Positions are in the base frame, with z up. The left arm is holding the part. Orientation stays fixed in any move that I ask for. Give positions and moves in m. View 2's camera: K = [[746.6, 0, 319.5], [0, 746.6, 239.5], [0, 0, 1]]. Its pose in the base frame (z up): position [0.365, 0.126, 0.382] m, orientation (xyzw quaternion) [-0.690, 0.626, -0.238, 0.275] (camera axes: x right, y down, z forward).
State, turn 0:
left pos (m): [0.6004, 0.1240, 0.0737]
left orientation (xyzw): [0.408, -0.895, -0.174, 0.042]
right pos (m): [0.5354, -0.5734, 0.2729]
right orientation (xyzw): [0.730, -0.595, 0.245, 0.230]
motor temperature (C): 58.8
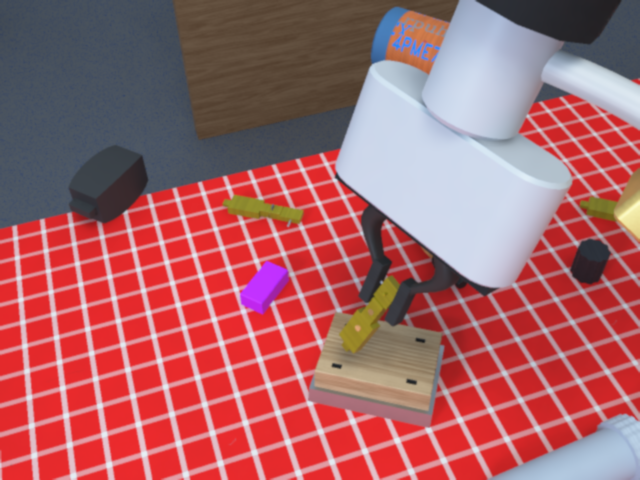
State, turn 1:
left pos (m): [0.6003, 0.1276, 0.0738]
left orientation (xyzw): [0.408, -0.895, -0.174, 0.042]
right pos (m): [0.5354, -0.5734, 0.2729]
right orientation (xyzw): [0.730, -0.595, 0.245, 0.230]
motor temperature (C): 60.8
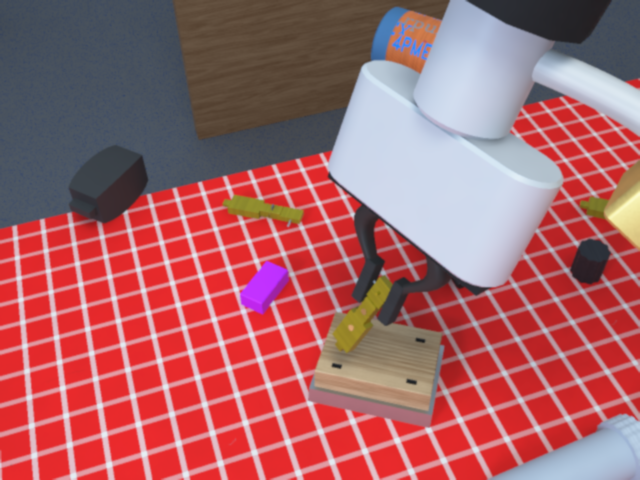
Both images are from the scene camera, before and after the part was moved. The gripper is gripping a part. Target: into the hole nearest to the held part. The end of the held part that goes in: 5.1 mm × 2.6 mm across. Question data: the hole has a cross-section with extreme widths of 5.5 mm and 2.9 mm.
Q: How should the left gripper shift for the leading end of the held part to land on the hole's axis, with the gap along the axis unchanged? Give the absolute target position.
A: [0.6024, 0.1282, 0.0735]
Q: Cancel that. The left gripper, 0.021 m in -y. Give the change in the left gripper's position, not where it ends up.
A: [0.0000, -0.0210, 0.0000]
